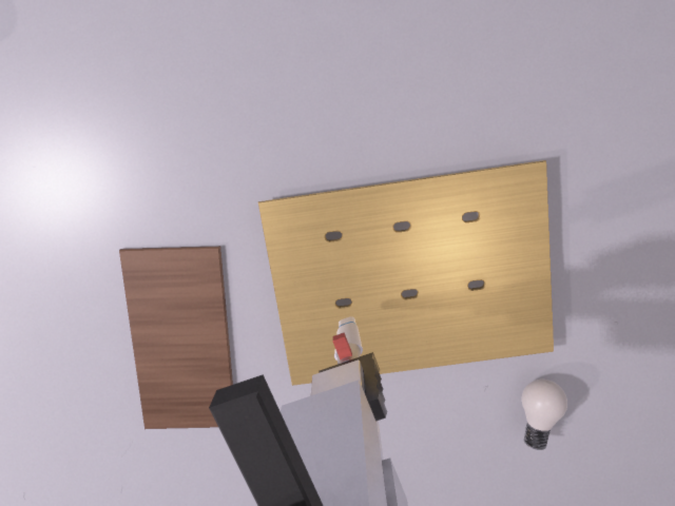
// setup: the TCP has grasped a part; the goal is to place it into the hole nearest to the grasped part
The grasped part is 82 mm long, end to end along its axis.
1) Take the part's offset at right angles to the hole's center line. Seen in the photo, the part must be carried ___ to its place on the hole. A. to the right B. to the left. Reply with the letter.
B

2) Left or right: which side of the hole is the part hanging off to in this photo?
right

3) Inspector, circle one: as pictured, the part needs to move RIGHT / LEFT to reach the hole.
Left

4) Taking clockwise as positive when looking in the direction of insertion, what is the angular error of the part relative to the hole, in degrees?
-12°

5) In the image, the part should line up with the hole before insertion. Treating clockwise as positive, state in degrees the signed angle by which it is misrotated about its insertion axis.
-12°

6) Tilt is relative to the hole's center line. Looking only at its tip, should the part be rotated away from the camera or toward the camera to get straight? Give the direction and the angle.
Toward the camera, 2°

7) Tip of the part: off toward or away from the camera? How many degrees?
Away, 2°

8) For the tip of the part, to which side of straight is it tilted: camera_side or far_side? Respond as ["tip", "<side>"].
["tip", "far_side"]
